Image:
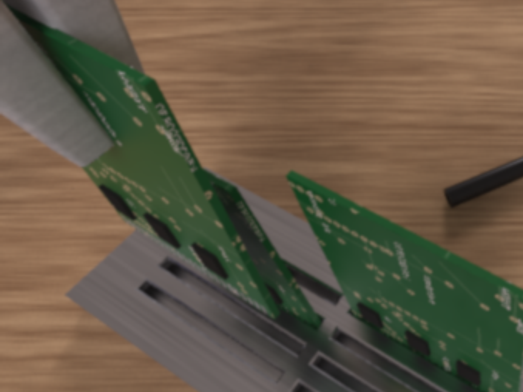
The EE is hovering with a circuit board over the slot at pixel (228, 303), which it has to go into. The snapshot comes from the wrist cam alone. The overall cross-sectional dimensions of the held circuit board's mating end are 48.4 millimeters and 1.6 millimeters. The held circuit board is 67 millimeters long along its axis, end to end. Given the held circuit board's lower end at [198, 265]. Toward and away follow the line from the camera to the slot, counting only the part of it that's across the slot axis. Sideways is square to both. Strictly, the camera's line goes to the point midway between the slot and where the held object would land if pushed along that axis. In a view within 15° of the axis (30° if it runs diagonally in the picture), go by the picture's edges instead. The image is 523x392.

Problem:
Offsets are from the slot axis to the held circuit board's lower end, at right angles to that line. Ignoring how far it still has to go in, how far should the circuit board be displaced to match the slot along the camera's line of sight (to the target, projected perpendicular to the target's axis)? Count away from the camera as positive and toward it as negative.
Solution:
+2.8 mm
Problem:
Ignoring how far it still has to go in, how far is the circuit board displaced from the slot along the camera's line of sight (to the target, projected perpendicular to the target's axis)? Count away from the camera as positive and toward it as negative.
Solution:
-2.8 mm
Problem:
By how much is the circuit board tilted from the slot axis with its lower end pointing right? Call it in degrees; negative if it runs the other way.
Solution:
-4
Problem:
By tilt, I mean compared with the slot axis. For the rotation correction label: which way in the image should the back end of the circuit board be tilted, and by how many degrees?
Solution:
Left, 4°
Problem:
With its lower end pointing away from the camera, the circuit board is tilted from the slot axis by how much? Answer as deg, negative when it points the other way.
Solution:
0
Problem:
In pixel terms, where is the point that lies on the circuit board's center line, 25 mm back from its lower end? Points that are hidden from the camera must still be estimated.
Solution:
[154, 200]
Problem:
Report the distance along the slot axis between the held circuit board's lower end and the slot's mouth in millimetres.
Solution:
24.7 mm
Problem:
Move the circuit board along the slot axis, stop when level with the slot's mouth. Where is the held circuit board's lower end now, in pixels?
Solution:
[236, 307]
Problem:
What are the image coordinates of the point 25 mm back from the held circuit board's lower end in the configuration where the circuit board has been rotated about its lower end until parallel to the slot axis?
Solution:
[145, 206]
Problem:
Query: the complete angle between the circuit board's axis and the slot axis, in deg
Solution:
4°
